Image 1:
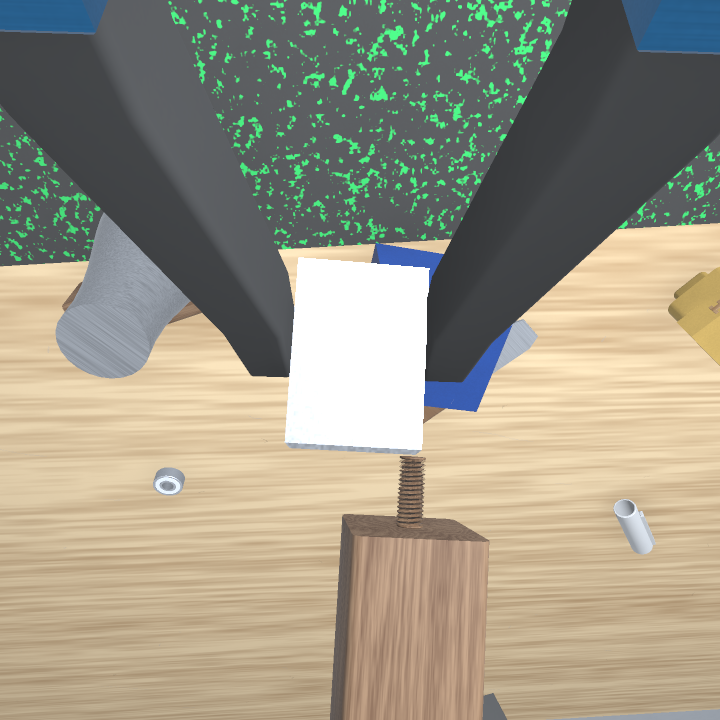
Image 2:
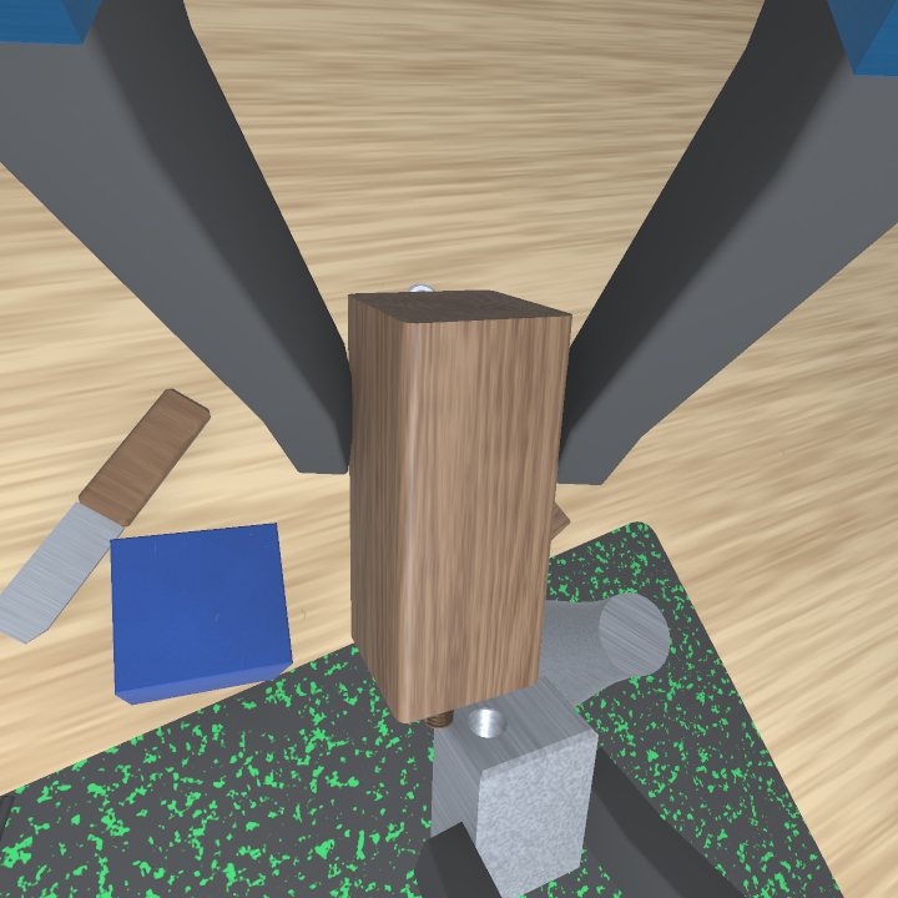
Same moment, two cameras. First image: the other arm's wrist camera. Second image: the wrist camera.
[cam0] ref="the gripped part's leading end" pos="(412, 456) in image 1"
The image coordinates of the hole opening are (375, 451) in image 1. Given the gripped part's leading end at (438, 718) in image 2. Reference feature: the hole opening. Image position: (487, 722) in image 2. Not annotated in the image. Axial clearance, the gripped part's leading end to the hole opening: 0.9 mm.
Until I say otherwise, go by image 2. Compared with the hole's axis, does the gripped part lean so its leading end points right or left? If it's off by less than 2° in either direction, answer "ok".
ok
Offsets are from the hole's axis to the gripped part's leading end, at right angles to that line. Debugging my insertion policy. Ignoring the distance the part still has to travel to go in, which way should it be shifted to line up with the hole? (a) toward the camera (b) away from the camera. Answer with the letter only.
b
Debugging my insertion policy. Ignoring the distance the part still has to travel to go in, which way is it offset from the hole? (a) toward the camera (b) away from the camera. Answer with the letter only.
a
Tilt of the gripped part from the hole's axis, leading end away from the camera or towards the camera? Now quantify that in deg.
Towards, 0.5°
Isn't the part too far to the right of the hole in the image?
No
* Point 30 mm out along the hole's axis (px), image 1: (368, 600)
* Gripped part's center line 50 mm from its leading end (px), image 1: (400, 701)
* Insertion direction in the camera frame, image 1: [0.06, -0.99, 0.13]
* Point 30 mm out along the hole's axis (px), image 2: (496, 590)
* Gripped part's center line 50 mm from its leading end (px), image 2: (447, 482)
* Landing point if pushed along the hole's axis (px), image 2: (438, 722)
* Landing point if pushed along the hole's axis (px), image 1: (413, 452)
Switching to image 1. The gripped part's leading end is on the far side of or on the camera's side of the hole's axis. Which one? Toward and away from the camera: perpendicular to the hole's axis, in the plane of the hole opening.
Far side
